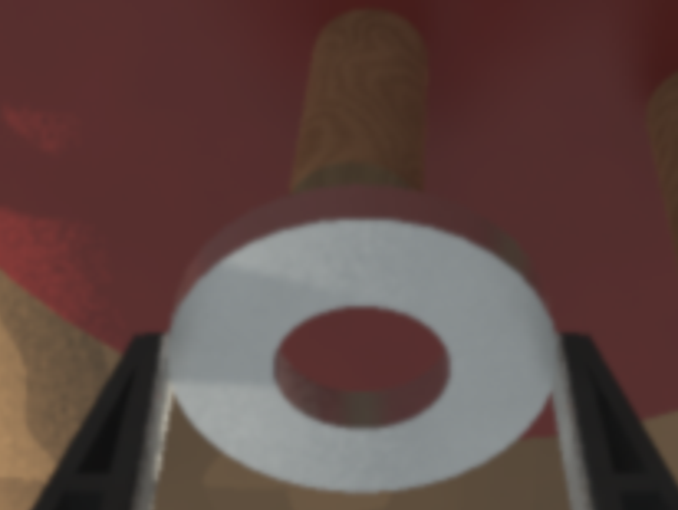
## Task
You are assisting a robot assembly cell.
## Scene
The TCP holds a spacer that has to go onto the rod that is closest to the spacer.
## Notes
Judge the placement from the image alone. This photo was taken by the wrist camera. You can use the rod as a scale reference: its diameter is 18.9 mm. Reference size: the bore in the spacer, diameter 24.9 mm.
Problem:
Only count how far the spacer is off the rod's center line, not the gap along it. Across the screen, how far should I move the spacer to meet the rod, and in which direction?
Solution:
2.6 mm to the left
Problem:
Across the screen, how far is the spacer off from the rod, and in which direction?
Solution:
2.6 mm to the right
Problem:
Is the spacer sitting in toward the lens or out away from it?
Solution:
out
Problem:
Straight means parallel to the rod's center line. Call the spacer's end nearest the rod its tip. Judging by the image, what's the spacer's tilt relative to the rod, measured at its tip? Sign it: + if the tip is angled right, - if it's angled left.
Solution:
-3°
